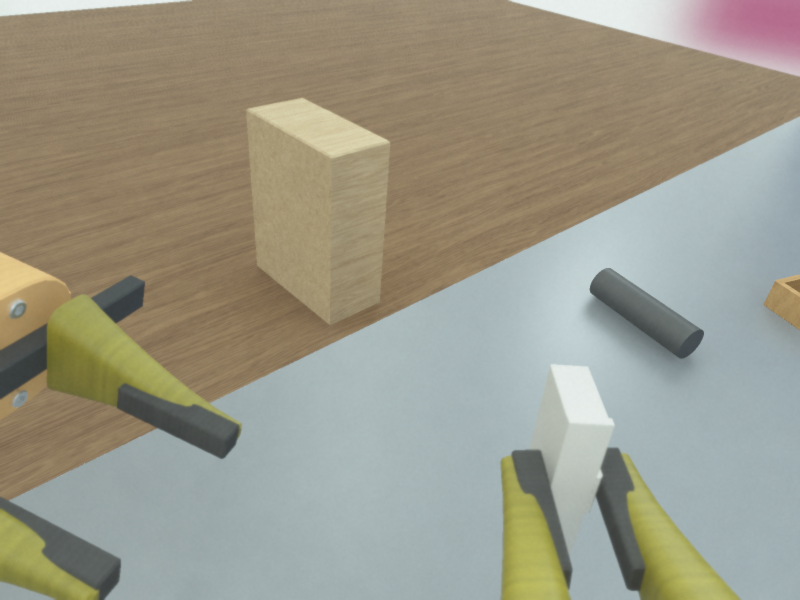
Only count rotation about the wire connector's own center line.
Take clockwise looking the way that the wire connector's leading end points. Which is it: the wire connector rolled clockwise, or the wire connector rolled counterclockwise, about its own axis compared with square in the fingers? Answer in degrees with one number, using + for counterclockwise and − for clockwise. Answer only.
-6
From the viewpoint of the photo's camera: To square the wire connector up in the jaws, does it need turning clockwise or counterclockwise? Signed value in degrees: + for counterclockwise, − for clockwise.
6
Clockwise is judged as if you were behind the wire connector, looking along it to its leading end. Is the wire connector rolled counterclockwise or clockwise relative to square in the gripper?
clockwise
